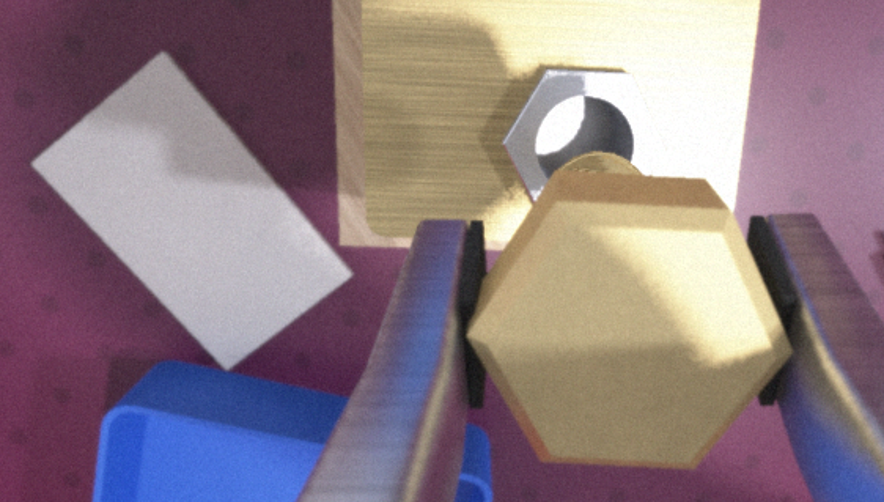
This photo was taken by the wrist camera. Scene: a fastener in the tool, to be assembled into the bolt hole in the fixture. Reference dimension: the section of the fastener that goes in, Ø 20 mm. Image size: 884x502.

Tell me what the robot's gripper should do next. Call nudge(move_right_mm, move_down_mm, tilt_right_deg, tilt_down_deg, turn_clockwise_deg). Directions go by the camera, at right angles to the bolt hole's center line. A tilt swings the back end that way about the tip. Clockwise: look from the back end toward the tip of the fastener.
nudge(2.5, -6.0, 5, -4, 0)
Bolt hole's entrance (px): (585, 147)
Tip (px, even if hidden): (598, 206)
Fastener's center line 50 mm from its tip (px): (621, 306)
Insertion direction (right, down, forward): [-0.06, -0.34, 0.94]
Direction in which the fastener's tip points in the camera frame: [0.03, -0.39, 0.92]
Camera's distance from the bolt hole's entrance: 18.7 cm
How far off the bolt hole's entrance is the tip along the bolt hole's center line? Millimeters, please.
Hard to tell from nearly end-on: probably 33 to 53 mm. A side view would help.
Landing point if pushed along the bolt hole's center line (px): (573, 175)
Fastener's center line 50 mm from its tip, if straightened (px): (657, 281)
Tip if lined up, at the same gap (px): (613, 172)
